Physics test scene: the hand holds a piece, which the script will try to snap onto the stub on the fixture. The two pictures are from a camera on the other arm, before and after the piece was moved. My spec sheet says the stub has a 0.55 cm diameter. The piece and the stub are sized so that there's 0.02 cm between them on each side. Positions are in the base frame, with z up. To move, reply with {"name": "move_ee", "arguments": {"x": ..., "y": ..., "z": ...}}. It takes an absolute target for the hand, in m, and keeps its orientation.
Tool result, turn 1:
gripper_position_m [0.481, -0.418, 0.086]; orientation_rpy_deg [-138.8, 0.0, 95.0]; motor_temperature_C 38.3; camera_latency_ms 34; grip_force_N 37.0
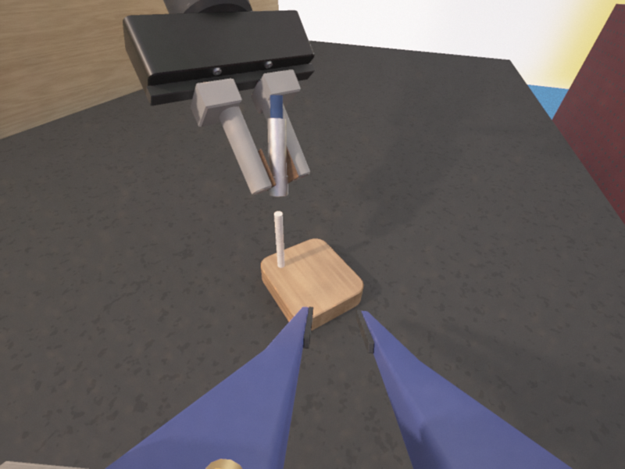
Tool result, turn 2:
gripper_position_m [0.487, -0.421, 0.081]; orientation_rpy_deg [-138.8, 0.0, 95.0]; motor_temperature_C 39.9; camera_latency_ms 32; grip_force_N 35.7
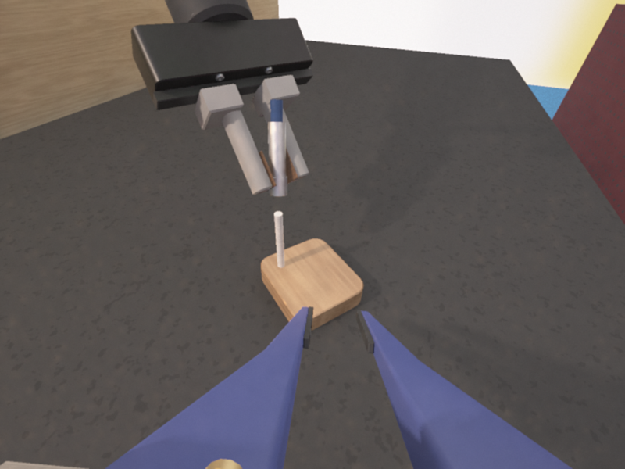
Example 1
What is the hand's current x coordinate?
0.487 m
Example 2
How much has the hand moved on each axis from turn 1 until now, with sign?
[0.006, -0.003, -0.005]
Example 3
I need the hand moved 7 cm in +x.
{"name": "move_ee", "arguments": {"x": 0.557, "y": -0.421, "z": 0.081}}
